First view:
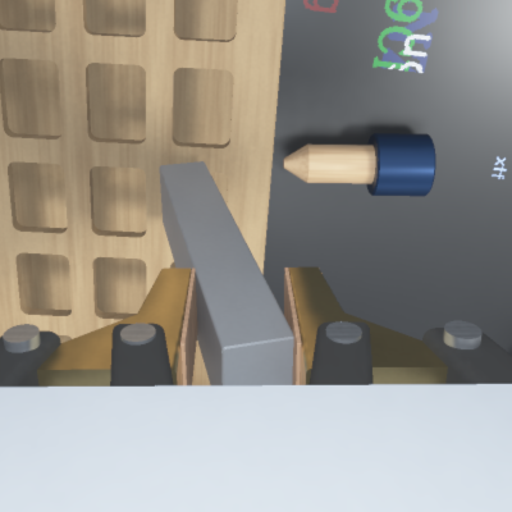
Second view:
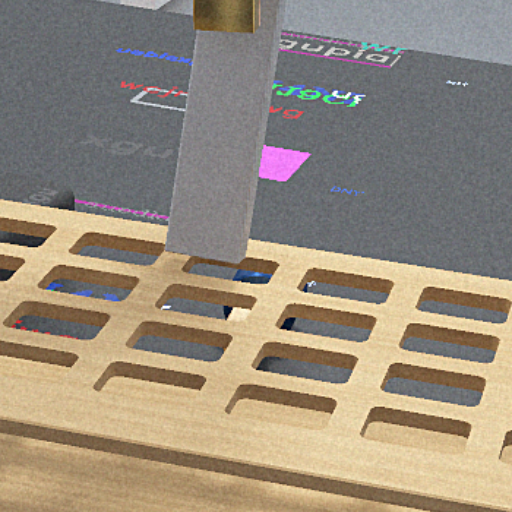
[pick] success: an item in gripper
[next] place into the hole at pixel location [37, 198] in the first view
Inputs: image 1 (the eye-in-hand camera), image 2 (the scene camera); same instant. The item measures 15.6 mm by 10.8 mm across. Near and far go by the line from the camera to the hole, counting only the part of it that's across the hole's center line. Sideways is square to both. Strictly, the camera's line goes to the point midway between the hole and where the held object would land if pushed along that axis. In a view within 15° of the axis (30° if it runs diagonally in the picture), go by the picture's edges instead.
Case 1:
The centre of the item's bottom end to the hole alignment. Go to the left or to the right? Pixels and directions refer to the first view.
Left
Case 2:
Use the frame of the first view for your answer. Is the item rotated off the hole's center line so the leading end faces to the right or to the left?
Left
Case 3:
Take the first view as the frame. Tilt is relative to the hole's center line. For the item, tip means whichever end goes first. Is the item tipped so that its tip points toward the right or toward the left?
Its tip points toward the left.
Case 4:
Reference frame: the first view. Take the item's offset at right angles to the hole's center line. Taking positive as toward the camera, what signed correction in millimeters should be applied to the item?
-19.4 mm
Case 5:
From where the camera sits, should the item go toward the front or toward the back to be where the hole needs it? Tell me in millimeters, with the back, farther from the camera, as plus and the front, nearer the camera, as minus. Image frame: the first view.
+19.4 mm
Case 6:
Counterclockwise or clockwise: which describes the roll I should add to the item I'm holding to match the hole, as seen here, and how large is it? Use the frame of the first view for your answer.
Clockwise, 4°.
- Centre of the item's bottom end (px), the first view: (183, 193)
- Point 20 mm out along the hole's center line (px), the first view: (11, 233)
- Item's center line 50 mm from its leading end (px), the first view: (230, 313)
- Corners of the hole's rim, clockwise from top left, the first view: (6, 161), (63, 164), (67, 233), (13, 231)
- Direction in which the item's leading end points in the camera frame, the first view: [-0.22, -0.43, 0.88]
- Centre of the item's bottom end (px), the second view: (205, 254)
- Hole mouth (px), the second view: (179, 340)
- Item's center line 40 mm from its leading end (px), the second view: (235, 60)
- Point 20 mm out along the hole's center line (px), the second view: (185, 243)
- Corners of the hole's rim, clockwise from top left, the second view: (143, 319), (235, 334), (217, 363), (122, 347)
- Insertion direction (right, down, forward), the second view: [-0.07, 0.88, 0.47]
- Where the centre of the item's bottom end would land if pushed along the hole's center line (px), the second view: (204, 269)
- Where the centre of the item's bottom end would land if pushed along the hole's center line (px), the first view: (184, 188)
